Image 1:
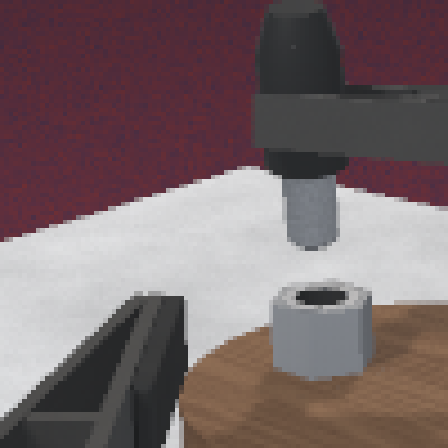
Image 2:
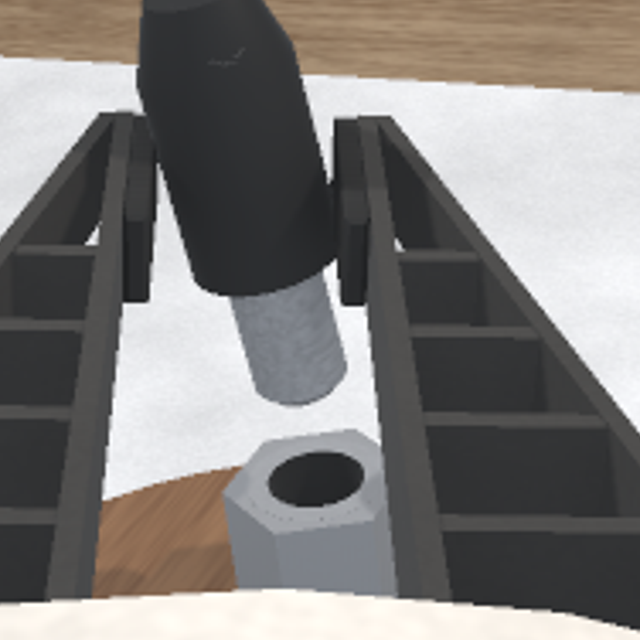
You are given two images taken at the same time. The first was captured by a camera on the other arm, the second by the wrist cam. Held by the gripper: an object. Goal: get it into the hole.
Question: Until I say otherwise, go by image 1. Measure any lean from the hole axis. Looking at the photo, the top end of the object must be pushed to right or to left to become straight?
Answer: right
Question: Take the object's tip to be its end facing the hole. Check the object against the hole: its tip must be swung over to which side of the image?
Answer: Left
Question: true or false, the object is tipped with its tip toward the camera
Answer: false
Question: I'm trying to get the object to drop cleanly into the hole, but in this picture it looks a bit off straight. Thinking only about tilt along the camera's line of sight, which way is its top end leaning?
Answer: Toward the camera
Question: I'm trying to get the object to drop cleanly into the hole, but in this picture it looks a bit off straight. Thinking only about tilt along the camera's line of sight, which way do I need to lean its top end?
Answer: Away from the camera
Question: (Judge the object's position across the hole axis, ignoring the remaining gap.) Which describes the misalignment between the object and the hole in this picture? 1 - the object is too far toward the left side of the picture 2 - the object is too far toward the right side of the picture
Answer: 1
